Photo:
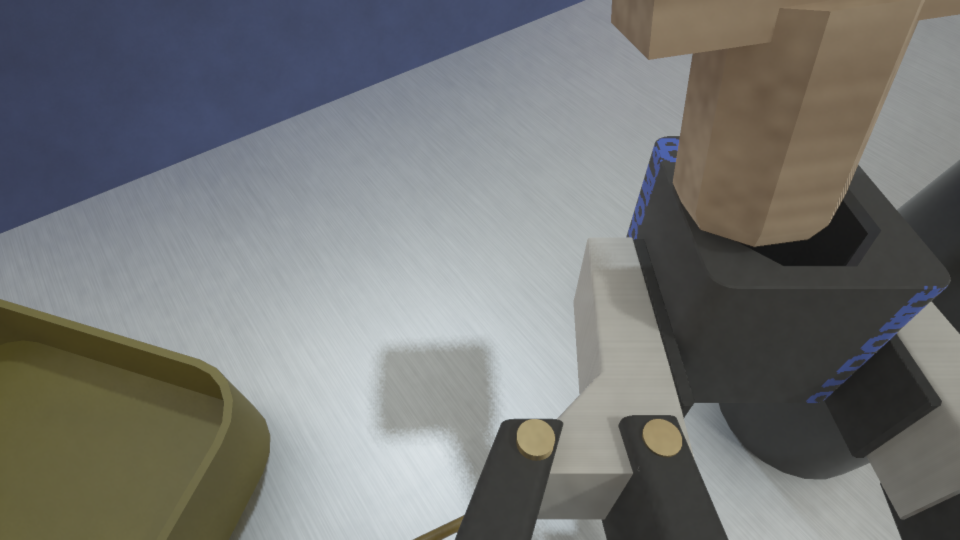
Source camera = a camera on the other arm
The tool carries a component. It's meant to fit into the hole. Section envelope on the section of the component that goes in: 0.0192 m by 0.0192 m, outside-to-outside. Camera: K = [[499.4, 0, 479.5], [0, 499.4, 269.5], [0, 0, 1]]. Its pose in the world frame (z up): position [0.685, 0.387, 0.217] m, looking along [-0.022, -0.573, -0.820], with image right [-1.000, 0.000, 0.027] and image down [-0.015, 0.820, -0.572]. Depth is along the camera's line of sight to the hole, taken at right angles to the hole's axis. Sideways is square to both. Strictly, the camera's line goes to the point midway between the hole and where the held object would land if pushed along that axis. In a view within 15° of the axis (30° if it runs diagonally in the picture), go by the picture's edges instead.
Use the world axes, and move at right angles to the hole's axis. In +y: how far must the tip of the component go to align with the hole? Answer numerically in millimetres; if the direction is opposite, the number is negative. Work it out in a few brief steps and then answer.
Move right ≈ 3.9 mm, along [-0.80, 0.60, 0.10]
Move away from the camera ≈ 5.0 mm, along [-0.61, -0.79, -0.08]
y: 3.9 × 0.6 + 5.0 × -0.79 = -1.6 mm
Answer: -1.6
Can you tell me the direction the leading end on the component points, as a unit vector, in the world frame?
[-0.14, 0.24, -0.96]
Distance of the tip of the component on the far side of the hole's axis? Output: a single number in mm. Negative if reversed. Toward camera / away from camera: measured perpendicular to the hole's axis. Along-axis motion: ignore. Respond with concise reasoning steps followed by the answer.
Leading end at [749, 207], hole at [784, 207]
Gap along the axis ≈ 1.5 mm
Pushed straight in, it lands at [745, 215]
Its miss has a component of 21.5 px toward the camera
Scale that way ≈ 4.31 px/mm
Offset = 21.5 / 4.31 = 5.0 mm
Answer: -5.0
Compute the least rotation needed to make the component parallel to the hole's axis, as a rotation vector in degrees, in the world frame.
[-7, -7, -1]
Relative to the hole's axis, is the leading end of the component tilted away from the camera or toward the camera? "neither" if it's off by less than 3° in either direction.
neither
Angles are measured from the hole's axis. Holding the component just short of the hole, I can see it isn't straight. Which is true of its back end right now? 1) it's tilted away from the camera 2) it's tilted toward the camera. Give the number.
1
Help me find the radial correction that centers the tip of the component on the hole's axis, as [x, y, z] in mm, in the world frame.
[-6.2, -1.6, 0.0]
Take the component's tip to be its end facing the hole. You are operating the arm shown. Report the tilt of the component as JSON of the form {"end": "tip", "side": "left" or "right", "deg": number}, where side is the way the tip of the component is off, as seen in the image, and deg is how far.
{"end": "tip", "side": "right", "deg": 10}
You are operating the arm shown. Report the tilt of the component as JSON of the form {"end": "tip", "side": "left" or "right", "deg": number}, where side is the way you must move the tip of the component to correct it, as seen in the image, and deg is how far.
{"end": "tip", "side": "left", "deg": 10}
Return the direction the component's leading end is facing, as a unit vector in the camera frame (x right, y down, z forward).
[0.12, 0.75, 0.65]
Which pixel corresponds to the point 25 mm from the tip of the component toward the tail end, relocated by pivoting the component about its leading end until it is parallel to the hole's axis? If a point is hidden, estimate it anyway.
[849, 17]
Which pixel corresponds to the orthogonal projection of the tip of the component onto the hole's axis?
[789, 199]
